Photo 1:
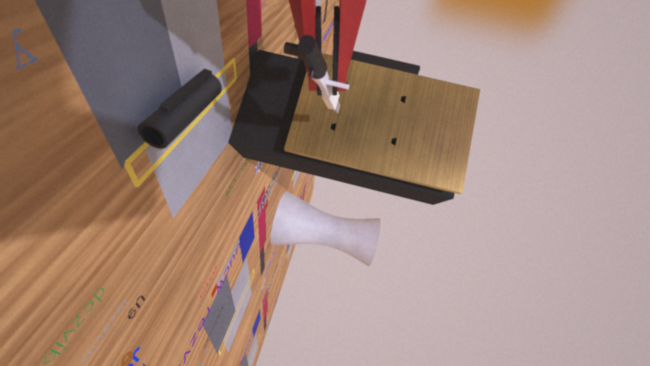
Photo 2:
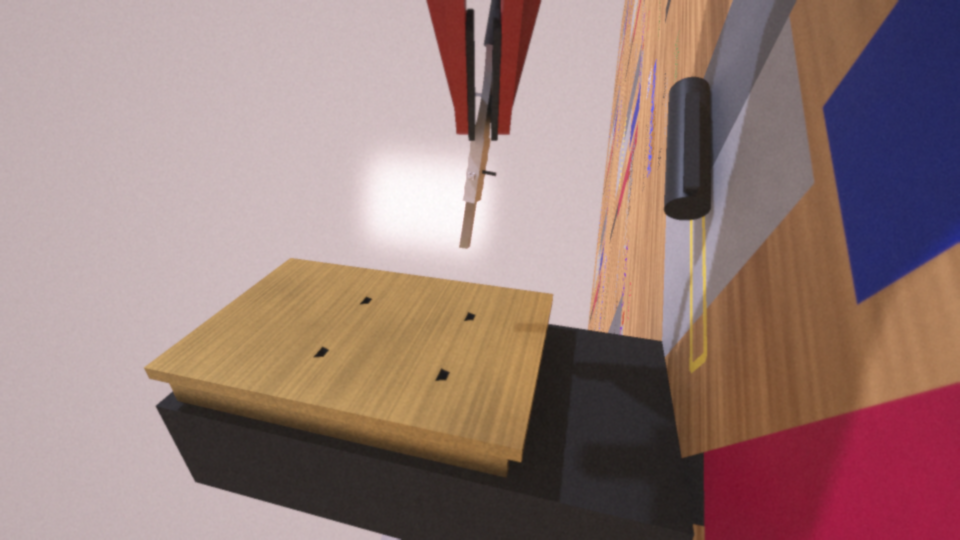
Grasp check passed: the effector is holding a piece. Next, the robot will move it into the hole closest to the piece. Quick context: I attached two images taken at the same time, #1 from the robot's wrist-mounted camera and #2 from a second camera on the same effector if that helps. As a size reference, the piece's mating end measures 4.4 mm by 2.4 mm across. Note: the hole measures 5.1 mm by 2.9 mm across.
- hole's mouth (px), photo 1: (333, 126)
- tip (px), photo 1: (337, 109)
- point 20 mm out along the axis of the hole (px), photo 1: (334, 112)
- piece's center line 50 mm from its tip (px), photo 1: (320, 73)
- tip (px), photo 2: (465, 247)
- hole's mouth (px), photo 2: (470, 316)
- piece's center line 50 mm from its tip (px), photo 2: (492, 62)
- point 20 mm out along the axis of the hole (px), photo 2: (469, 262)
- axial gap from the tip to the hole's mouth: 25 mm
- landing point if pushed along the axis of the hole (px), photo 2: (466, 316)
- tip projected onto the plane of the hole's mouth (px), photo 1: (335, 127)

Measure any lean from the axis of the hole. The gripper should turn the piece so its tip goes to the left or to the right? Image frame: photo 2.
So the tip goes to the right.

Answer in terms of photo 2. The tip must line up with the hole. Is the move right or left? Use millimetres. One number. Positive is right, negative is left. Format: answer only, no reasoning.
1

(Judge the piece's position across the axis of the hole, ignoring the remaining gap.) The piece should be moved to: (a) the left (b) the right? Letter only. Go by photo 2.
b

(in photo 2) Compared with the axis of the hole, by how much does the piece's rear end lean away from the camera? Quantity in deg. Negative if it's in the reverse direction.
10

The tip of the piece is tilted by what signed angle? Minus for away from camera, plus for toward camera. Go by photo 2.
+10°

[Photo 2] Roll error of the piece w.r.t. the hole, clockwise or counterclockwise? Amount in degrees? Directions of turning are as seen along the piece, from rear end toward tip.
Hard to tell from this view: probably between 17° clockwise and 13° counterclockwise. A closer look or another angle would help.

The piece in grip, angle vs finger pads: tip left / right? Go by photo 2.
left

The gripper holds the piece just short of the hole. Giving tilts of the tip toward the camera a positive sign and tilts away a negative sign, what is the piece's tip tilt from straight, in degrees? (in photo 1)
-11°

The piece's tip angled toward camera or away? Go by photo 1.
away
